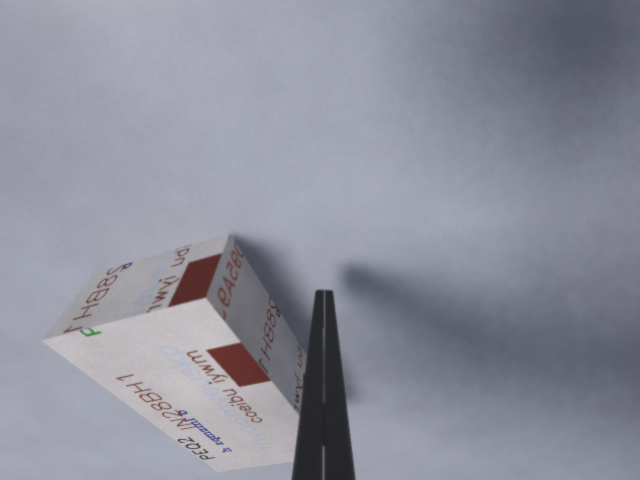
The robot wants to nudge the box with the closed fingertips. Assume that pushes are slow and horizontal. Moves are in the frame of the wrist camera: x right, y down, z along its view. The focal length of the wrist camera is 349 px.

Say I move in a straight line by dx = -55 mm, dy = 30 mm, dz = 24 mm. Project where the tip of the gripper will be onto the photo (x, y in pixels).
(155, 381)

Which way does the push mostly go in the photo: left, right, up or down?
left

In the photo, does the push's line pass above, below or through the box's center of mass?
Above it

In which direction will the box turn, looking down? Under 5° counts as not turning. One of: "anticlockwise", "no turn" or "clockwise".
anticlockwise
